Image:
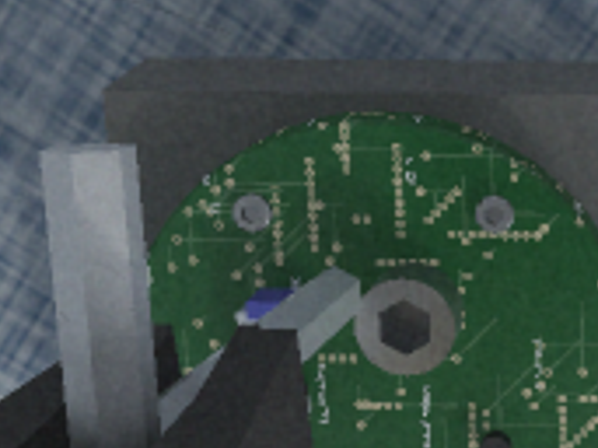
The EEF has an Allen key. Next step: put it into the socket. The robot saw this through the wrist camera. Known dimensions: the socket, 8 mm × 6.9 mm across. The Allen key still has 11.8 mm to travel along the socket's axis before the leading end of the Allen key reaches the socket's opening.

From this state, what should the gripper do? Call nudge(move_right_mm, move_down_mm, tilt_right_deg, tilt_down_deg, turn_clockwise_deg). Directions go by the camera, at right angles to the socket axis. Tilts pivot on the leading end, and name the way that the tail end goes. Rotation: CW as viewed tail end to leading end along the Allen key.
nudge(6.3, 7.7, 2, 3, 1)
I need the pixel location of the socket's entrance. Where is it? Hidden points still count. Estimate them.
(404, 327)
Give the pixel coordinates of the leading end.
(336, 293)
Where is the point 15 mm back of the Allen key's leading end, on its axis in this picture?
(307, 318)
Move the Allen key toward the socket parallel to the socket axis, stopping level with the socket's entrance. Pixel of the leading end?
(354, 273)
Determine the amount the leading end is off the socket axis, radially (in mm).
9.9 mm
